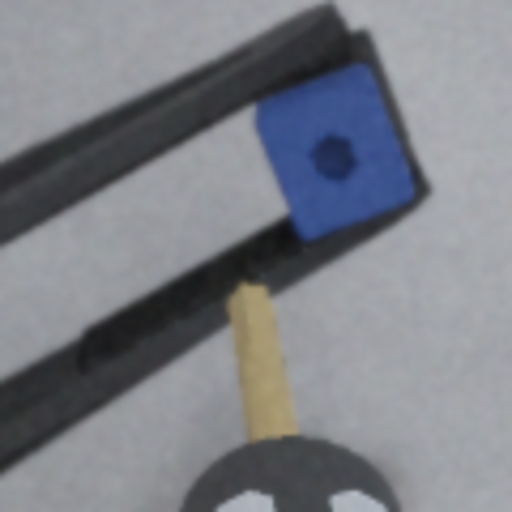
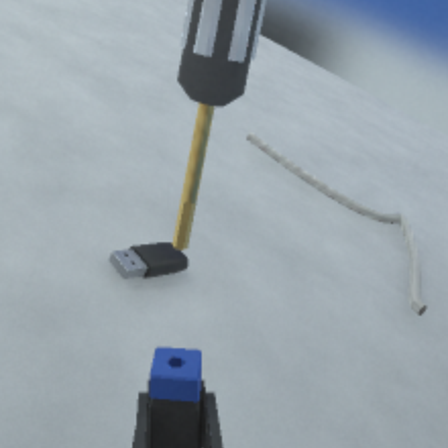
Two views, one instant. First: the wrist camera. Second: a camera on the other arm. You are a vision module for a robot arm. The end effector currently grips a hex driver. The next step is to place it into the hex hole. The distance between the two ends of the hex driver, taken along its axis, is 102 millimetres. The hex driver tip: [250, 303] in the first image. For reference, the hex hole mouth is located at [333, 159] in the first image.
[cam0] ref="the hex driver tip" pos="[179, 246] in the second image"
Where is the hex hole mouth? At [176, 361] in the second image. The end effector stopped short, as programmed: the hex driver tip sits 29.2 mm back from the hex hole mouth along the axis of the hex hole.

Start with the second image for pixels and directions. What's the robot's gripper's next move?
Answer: Swing the hex driver's back end 11.0° to the left, pivoting on its tip. Shift the hex driver 0.9 mm to the left and 6.6 mm further from the camera. Then push it straight in.
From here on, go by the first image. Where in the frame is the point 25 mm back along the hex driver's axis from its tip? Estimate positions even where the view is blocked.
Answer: [279, 471]
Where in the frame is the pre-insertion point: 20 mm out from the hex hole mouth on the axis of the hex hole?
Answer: [329, 218]
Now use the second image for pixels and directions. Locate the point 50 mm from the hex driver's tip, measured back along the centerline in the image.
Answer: [225, 7]
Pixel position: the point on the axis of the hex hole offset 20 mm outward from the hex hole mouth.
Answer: [175, 273]
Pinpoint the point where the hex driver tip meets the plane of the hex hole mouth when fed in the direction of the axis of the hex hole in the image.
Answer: [180, 382]
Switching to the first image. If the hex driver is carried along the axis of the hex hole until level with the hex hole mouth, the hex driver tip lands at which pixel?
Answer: [267, 207]
